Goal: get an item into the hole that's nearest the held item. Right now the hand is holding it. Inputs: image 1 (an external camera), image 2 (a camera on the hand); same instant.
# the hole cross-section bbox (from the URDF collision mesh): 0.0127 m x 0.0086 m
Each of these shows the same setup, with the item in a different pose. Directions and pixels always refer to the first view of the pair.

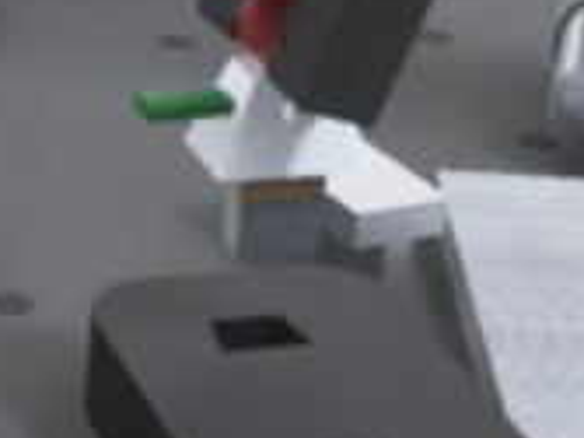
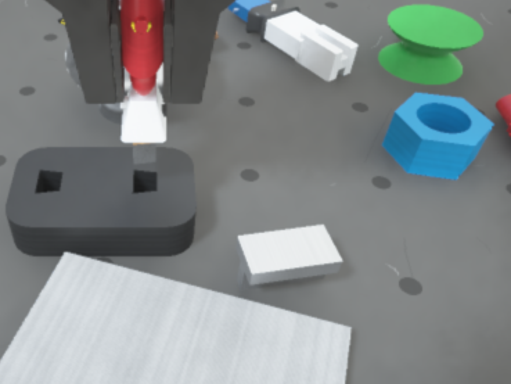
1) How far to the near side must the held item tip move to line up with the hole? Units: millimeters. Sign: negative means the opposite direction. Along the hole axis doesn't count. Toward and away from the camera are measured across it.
0
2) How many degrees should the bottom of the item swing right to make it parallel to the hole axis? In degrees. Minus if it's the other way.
0
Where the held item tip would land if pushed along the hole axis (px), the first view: (256, 332)
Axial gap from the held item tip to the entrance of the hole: 12 mm

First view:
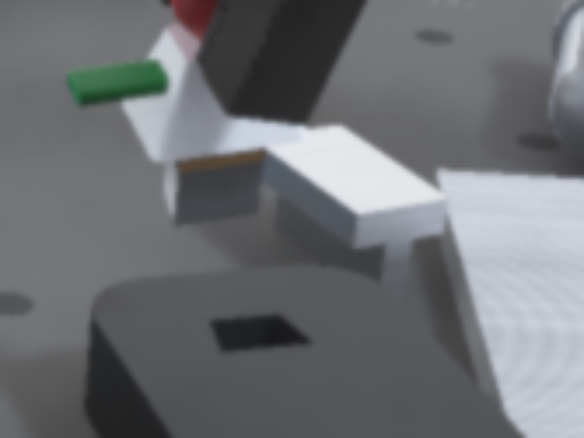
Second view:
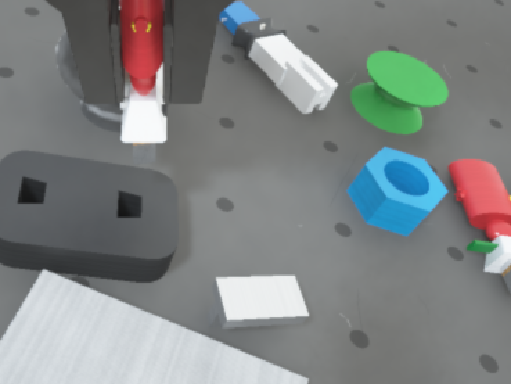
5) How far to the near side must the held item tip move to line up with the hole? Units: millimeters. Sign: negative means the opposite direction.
-1
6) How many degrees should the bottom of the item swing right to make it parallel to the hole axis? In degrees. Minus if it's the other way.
0
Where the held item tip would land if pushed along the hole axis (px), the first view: (194, 331)
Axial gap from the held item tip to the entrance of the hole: 18 mm
